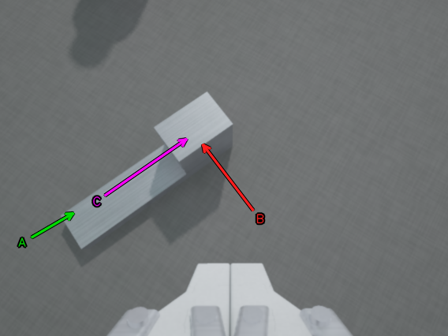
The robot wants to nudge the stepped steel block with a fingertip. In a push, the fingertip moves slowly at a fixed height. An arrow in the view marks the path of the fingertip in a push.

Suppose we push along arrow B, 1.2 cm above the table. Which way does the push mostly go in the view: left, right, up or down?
up

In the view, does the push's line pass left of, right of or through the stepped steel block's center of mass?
Right of it

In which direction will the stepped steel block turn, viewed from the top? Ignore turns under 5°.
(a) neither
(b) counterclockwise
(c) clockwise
b
